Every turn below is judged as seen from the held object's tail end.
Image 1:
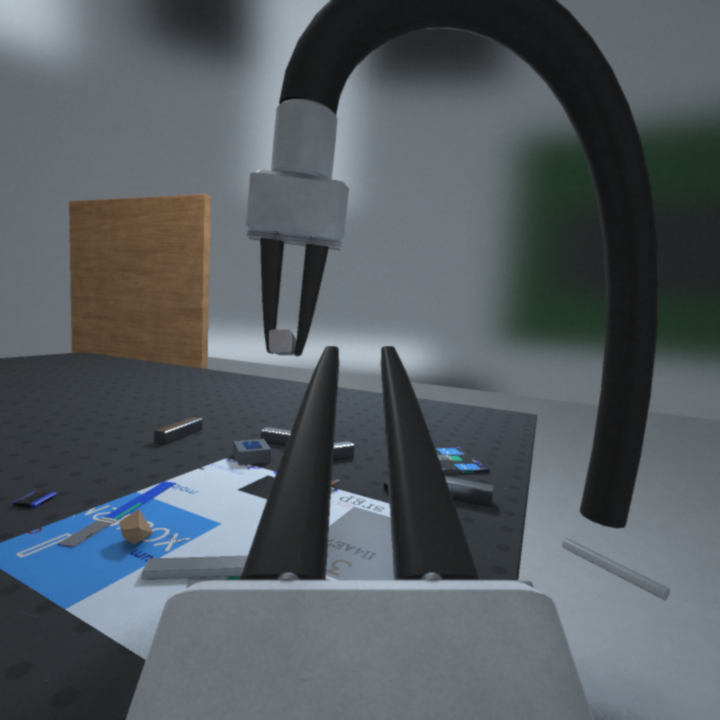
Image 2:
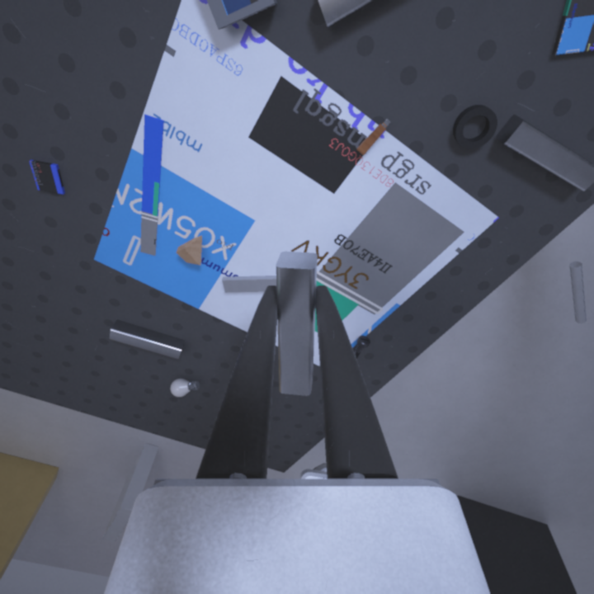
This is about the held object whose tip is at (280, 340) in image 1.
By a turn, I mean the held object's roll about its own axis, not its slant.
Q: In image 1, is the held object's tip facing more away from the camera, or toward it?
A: toward
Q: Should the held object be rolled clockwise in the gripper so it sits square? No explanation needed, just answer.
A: no
